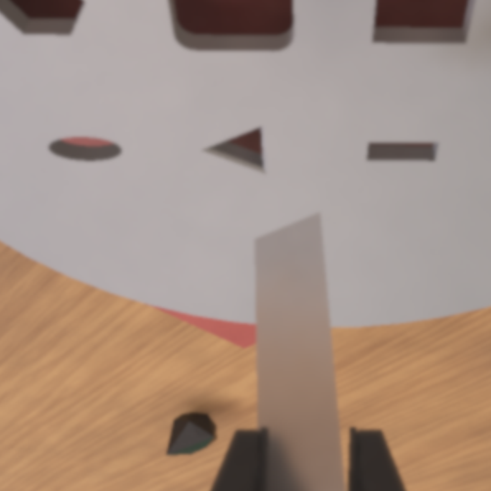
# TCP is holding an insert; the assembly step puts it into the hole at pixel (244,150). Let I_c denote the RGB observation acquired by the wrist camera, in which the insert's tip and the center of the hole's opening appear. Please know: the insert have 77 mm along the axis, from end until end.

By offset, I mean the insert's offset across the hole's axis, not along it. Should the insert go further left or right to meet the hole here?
left
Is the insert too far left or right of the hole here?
right
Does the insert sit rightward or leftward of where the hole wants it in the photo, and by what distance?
Rightward, 9.2 mm
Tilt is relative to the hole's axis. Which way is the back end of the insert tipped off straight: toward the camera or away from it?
The back end is tipped toward the camera.
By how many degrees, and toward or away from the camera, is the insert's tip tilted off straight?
2.9 degrees, away from the camera.
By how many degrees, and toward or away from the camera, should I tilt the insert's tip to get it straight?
2.9 degrees, toward the camera.
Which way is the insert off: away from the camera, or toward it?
toward
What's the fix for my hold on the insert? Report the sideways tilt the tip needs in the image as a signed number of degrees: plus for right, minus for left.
3.5°
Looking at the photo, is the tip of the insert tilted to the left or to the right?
To the left.
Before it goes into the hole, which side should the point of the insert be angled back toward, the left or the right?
It should be angled back toward the right.
